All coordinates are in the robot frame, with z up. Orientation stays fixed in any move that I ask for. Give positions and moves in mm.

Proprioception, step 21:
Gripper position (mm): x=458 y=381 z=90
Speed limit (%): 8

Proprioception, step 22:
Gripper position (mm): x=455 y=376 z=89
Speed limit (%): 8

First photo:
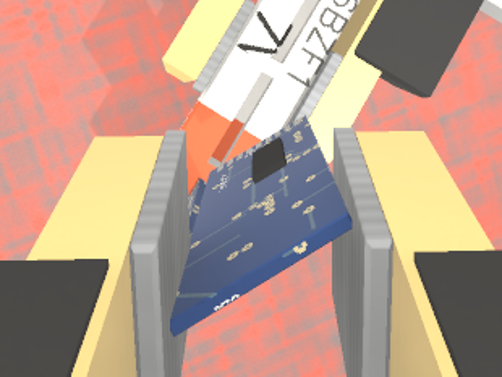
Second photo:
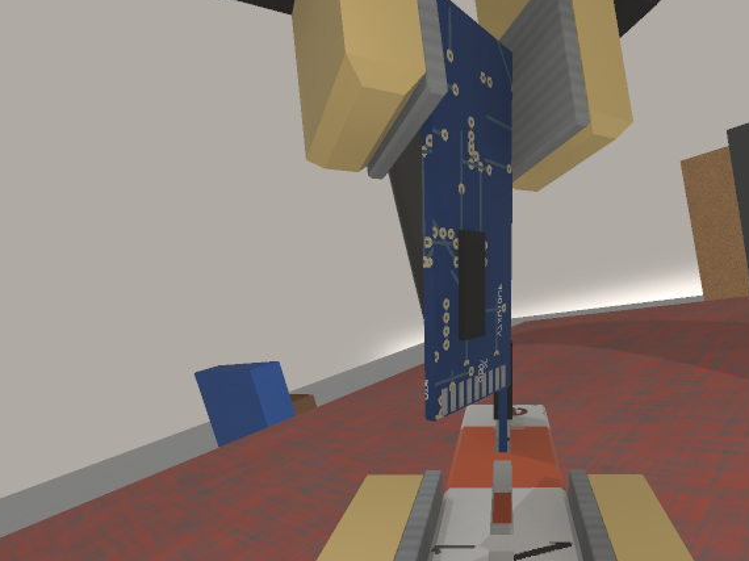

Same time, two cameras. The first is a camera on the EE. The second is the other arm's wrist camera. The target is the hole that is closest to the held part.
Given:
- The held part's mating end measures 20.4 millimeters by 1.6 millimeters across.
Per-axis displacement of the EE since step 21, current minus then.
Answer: x=-3 y=-5 z=-1
